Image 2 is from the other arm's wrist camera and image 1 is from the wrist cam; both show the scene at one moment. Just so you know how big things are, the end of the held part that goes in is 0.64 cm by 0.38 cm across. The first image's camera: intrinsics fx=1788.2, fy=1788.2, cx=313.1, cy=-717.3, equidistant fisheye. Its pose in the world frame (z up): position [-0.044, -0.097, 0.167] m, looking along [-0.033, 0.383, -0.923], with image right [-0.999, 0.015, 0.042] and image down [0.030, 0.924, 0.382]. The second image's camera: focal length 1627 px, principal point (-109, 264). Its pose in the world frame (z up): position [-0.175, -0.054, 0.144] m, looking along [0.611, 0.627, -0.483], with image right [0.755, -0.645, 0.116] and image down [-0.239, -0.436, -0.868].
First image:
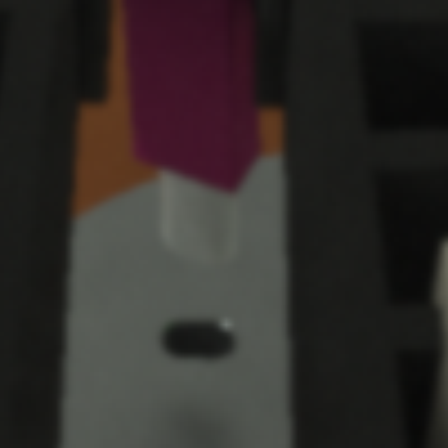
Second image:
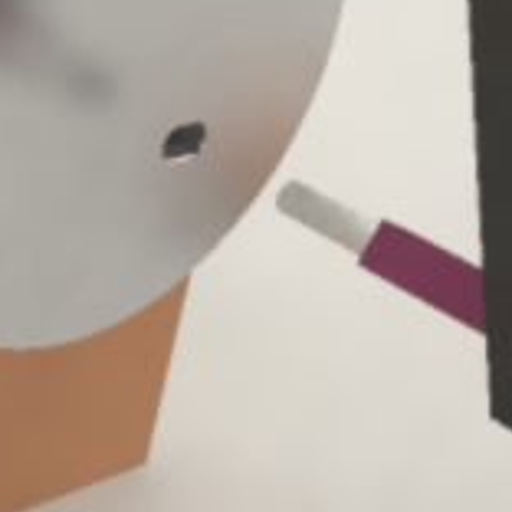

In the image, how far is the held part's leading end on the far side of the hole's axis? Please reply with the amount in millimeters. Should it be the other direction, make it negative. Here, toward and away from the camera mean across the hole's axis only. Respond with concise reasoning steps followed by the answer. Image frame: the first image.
The first image: tip at (201, 244), hole at (199, 339)
The second image: tip at (292, 197), hole at (185, 142)
Let g be the gap along the axis, d the offset away from the first image's camera, and s the offset to the right in the first image
s ≈ -0.1 mm
In the first image it looks 8.3 mm out along the axis: 0.55 g + 0.83 d = 8.3
In the second image it looks 12.6 mm out along the axis: 0.81 g + 0.27 d - 0.52 s = 12.6
Solving: g = 15.6 mm, d = -0.3 mm
So: -0.3

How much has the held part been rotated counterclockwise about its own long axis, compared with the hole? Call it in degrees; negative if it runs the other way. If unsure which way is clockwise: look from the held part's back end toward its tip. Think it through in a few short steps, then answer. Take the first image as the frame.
Across its tip, its midline runs from (167, 232) to (235, 257)
Matched to the hole, that would run from (163, 244) to (239, 244)
So it's rolled about 26° clockwise
So: -26

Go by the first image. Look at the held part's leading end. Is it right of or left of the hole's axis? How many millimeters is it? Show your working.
Tip at (201, 244), hole at (199, 339)
Gap along the axis ≈ 15.8 mm
Pushed straight in, it lands at (198, 343)
Its miss has a component of 0.6 px left
Scale that way ≈ 11.12 px/mm
Offset = 0.6 / 11.12 = 0.1 mm
So: left, 0.1 mm

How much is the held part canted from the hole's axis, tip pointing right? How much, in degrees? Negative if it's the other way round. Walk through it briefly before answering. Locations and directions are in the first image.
Tip at (201, 244)
20 mm back along its center line: (194, 92)
If it were straight, that would be at (205, 94)
The difference has a component of 11.4 px left
At about 13.03 px/mm, that's 11.4 / 13.03 = 0.9 mm
Its back end leans asin(0.9 / 20) = 3° that way, so its tip points right
So: +3
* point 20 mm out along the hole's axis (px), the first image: (202, 210)
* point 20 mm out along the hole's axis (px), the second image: (322, 219)
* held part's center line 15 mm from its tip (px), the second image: (410, 261)
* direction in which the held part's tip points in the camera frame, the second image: [-0.62, -0.45, 0.64]
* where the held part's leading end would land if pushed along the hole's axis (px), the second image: (186, 137)
